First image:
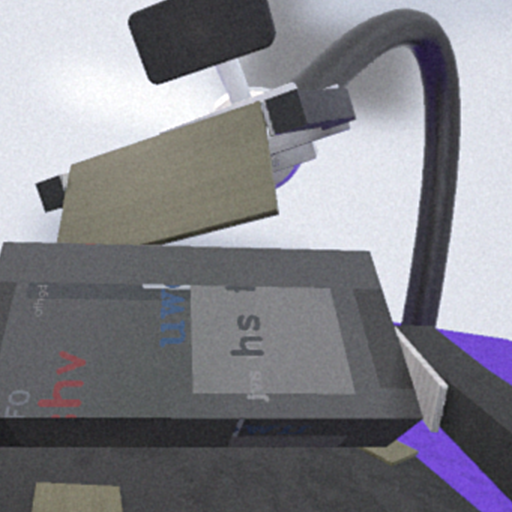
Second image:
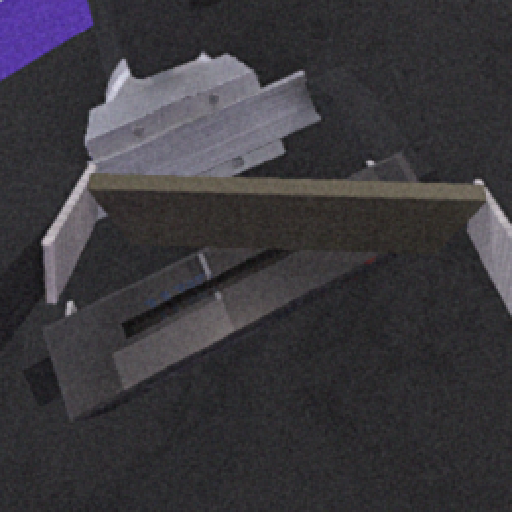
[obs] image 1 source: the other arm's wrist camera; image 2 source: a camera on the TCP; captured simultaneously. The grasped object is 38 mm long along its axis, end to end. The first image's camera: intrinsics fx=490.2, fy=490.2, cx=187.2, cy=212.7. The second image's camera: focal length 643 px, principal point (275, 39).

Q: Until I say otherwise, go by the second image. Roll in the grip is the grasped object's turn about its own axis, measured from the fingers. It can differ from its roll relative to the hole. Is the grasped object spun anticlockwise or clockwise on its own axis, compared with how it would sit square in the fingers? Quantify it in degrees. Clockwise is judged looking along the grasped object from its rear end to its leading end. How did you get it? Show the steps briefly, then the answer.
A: Across its leading end, its midline runs from (133, 238) to (433, 247)
Square in the fingers, that would run from (133, 238) to (433, 247)
So it's rolled about 0°
Final answer: 0°

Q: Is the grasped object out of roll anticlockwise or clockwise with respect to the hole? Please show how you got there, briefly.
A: Across its leading end, its midline runs from (133, 238) to (433, 247)
Matched to the hole, that would run from (141, 315) to (410, 178)
So it's rolled about 28° clockwise
Final answer: clockwise

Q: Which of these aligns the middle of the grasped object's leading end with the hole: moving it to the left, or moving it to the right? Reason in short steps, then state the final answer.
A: Leading end at (283, 243), hole at (264, 259)
Gap along the axis ≈ 5.3 mm
Pushed straight in, it lands at (282, 247)
Its miss has a component of 17.4 px to the right
Scale that way ≈ 4.71 px/mm
Offset = 17.4 / 4.71 = 3.7 mm
Final answer: left

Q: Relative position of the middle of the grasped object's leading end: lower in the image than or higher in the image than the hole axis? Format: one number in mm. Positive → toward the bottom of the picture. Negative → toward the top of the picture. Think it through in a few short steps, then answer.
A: Leading end at (283, 243), hole at (264, 259)
Gap along the axis ≈ 5.3 mm
Pushed straight in, it lands at (282, 247)
Its miss has a component of 11.9 px toward the top of the picture
Scale that way ≈ 4.91 px/mm
Offset = 11.9 / 4.91 = 2.4 mm
Final answer: -2.4

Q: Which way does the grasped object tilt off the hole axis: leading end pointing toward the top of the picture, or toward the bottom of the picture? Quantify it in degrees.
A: down, 3°

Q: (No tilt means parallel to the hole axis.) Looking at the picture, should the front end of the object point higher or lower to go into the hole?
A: higher

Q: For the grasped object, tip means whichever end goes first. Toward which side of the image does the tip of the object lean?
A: Right
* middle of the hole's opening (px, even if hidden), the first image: (174, 262)
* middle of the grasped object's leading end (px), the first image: (157, 243)
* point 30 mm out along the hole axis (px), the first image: (174, 175)
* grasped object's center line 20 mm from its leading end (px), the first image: (159, 182)
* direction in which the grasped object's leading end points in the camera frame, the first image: [0.01, 0.80, -0.60]
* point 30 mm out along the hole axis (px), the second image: (268, 232)
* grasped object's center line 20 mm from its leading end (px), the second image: (284, 217)
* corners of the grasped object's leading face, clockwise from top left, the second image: (134, 232), (433, 241), (434, 254), (132, 245)
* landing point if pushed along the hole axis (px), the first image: (156, 261)
